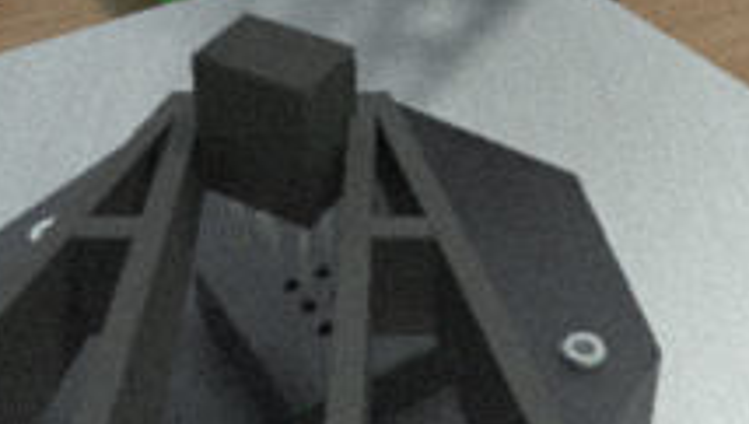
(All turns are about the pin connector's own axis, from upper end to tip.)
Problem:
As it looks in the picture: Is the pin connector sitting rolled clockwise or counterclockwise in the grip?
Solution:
Clockwise

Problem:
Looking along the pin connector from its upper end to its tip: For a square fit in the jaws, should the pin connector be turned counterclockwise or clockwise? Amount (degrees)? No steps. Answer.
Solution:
Counterclockwise, 29°

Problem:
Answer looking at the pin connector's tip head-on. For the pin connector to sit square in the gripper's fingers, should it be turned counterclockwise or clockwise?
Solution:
Clockwise
